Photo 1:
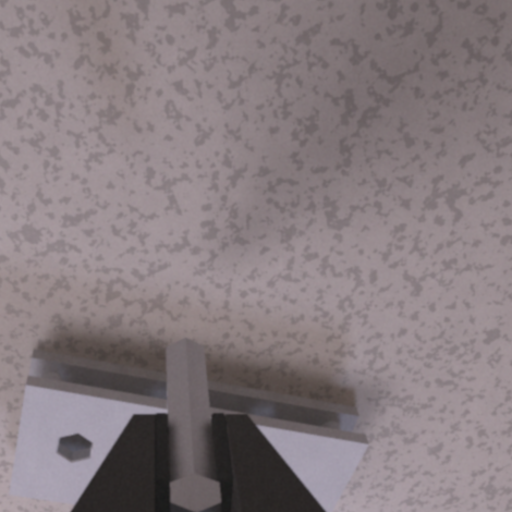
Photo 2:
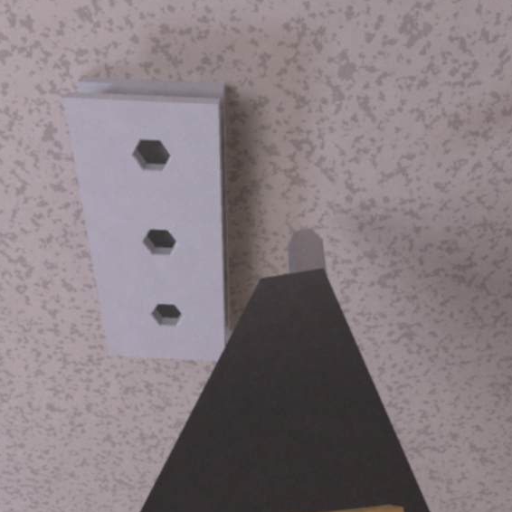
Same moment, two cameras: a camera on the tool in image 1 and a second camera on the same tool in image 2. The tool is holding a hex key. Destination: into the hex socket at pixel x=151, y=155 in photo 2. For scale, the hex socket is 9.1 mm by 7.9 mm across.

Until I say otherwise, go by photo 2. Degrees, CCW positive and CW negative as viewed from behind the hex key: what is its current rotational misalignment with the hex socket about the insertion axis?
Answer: 13°
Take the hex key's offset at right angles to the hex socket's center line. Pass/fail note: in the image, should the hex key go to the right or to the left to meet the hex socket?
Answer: To the left
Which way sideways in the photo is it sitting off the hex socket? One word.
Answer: right
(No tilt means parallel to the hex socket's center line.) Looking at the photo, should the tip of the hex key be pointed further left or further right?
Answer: It should be pointed further right.
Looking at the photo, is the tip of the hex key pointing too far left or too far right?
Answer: It's pointing too far left.
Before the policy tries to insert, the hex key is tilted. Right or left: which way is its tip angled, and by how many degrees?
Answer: Left, 3 degrees
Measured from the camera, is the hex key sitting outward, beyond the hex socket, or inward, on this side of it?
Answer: Outward
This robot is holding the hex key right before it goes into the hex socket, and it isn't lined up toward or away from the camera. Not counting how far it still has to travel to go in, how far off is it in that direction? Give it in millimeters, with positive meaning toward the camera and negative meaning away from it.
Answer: -9 mm
